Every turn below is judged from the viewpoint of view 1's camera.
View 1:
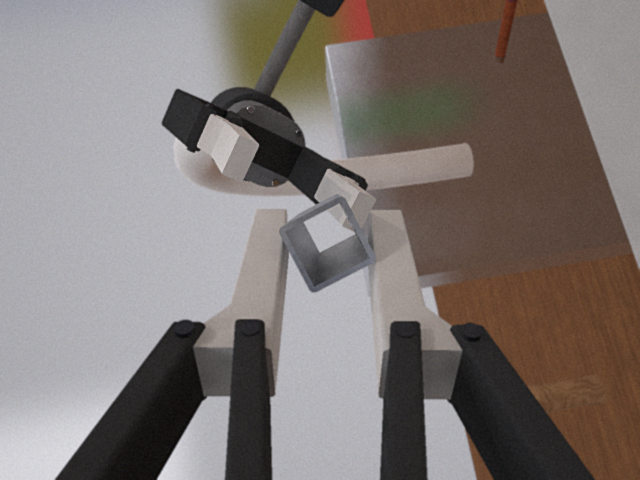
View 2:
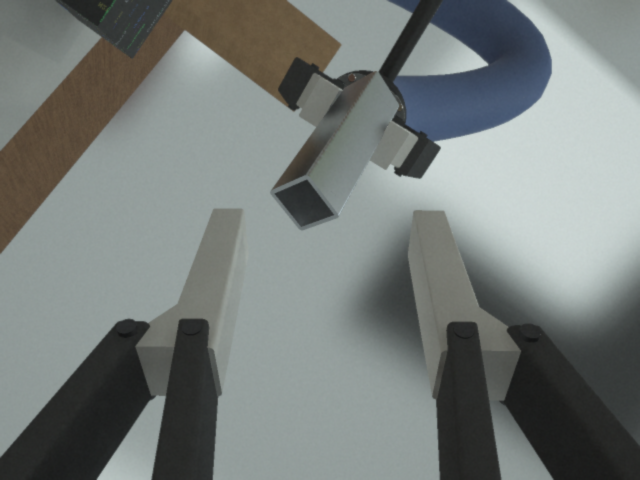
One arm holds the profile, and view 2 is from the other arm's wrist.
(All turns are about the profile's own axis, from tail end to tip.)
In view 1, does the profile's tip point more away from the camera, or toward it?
Away
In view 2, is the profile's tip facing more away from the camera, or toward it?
Toward
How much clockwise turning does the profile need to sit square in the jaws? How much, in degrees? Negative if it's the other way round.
28
